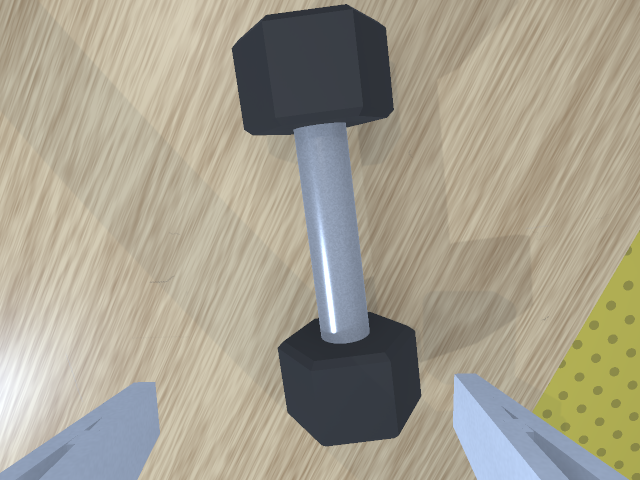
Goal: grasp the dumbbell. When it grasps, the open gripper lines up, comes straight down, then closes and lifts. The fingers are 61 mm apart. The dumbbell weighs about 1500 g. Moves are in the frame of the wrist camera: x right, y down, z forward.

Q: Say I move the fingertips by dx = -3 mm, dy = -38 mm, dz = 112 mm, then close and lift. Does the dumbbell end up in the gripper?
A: No

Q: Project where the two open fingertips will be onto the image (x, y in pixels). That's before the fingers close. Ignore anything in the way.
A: (241, 233) and (373, 229)
